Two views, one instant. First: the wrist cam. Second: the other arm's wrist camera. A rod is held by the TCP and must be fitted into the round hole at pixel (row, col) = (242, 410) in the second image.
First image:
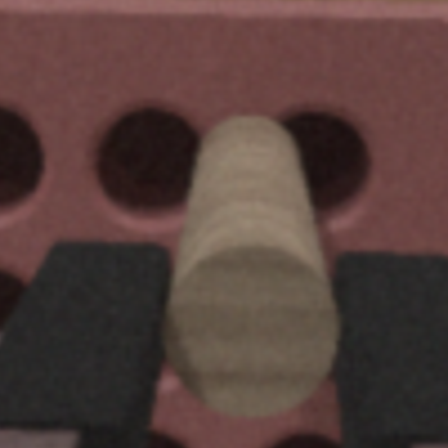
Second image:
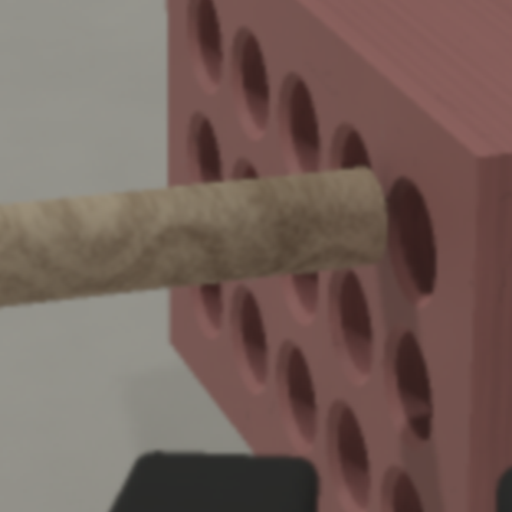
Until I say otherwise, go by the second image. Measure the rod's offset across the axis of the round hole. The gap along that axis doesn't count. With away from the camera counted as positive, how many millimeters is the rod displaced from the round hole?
6.5 mm
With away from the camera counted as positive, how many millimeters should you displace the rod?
-6.5 mm
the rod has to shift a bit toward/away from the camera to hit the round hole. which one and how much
toward, 6.5 mm
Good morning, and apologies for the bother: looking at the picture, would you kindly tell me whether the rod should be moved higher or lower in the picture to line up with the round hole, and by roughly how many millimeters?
Lower, by 3.5 mm
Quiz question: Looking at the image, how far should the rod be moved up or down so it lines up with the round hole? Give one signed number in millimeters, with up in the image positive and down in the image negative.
-3.5 mm
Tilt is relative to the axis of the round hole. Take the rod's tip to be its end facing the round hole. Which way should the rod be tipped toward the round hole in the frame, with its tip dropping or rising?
rising
